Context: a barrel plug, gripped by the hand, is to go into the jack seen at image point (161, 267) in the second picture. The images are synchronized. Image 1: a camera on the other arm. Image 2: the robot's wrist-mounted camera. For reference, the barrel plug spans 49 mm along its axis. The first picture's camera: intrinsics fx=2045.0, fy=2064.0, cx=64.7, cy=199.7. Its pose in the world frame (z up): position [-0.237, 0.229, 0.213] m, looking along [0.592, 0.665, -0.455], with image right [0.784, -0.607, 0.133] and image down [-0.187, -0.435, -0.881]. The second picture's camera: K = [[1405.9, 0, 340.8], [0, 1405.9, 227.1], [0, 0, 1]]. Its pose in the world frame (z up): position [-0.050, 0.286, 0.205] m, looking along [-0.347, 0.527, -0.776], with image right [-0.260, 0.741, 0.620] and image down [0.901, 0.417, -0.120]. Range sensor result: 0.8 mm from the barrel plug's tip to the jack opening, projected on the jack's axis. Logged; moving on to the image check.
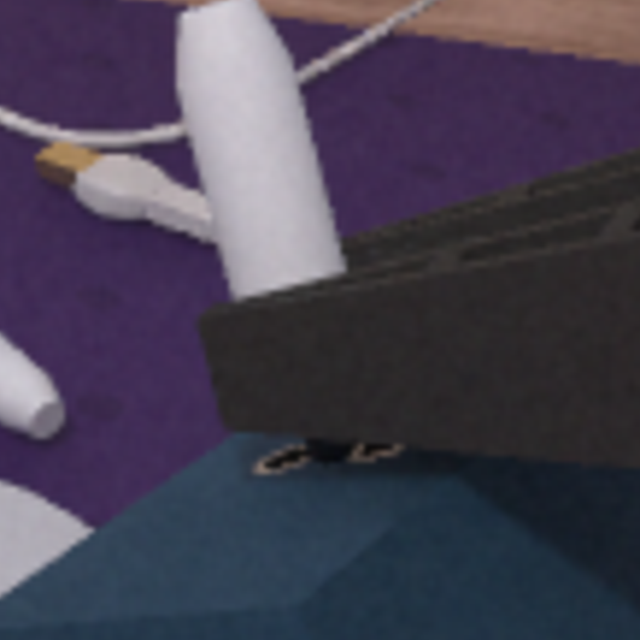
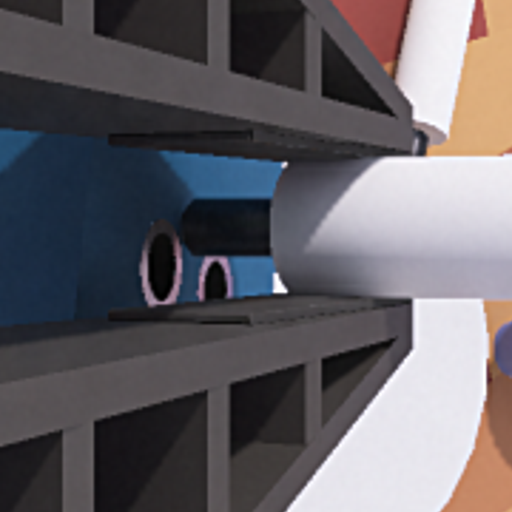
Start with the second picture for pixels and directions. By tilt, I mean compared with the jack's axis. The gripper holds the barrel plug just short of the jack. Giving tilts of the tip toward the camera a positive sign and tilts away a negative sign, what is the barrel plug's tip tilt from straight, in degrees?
-5°

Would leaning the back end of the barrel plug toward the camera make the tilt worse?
Yes

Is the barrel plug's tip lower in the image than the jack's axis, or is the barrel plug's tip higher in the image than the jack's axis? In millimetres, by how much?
higher, 3.6 mm

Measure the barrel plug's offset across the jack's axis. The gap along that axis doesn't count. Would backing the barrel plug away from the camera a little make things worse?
Yes

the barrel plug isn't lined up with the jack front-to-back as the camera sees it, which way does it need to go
forward, toward the camera
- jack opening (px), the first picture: (386, 444)
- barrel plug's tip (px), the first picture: (335, 457)
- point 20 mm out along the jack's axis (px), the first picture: (325, 267)
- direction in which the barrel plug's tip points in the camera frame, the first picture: [0.27, 0.95, 0.13]
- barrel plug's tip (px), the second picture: (189, 227)
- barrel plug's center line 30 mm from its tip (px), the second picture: (503, 227)
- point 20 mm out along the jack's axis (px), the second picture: (375, 269)
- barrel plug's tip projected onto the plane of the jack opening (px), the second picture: (182, 227)
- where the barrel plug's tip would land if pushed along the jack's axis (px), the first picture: (337, 464)
